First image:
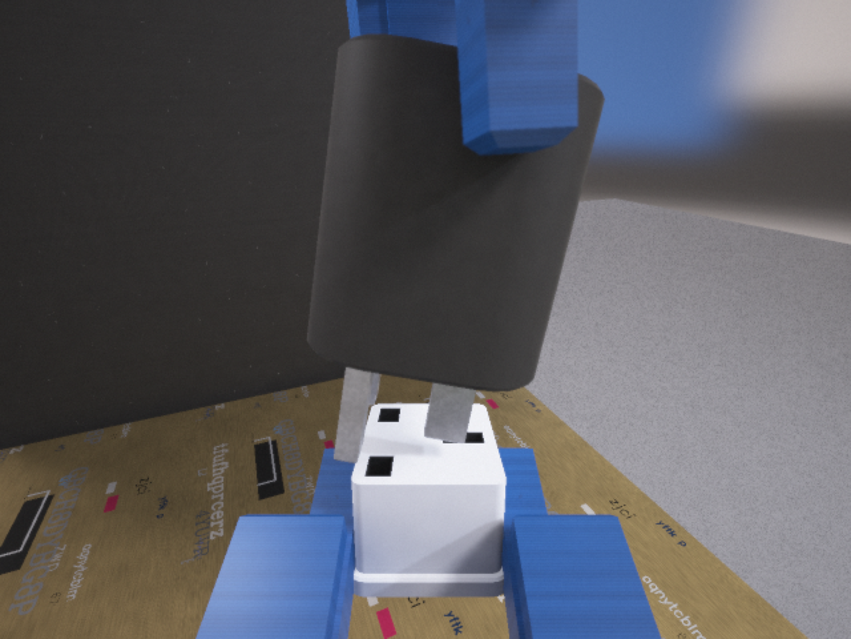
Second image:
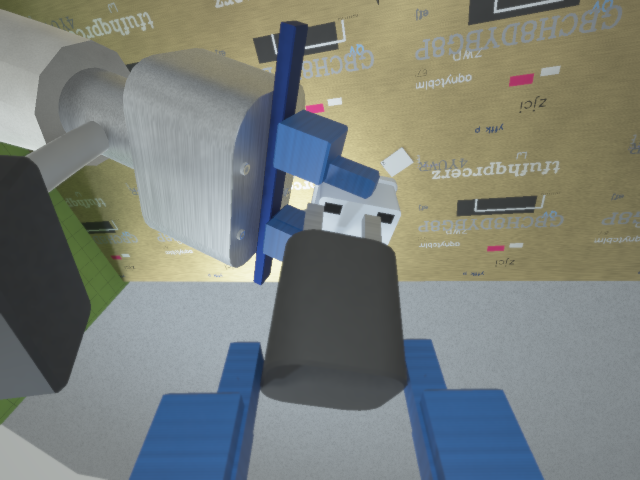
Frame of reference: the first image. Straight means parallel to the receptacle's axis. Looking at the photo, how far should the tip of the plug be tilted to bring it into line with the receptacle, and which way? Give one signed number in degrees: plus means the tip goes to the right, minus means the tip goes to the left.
10°
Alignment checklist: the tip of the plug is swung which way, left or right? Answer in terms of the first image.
left
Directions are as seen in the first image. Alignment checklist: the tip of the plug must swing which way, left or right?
right
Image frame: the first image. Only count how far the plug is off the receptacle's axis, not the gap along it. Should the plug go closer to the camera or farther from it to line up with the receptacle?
Farther
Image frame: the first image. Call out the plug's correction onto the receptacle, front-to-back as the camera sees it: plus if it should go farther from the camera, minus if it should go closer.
+7.8 mm
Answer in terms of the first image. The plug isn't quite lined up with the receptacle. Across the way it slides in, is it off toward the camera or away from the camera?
toward
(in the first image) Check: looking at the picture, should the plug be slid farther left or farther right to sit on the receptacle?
Farther right
